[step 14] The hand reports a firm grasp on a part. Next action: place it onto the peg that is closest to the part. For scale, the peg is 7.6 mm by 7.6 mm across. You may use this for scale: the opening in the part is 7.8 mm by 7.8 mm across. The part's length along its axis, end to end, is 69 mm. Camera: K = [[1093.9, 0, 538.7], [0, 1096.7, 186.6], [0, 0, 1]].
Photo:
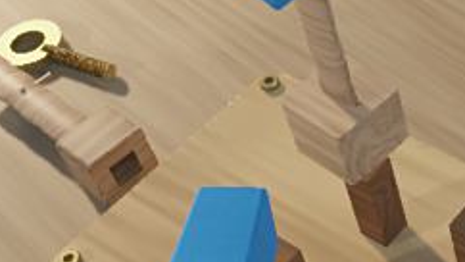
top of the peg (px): (364, 162)
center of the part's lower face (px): (353, 142)
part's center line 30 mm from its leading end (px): (320, 33)
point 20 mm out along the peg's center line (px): (344, 95)
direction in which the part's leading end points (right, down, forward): [0.07, 0.64, 0.77]
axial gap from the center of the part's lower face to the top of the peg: 7.3 mm
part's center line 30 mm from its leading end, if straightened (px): (320, 32)
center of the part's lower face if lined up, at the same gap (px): (357, 138)
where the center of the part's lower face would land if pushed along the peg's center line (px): (360, 166)
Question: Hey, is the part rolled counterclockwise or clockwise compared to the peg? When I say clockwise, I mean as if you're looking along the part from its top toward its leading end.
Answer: clockwise
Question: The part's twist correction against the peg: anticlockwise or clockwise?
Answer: The twist correction is anticlockwise.
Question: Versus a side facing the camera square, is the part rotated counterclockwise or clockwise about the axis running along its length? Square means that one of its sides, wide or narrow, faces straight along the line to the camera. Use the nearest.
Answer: counterclockwise
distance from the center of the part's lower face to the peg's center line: 1.2 mm
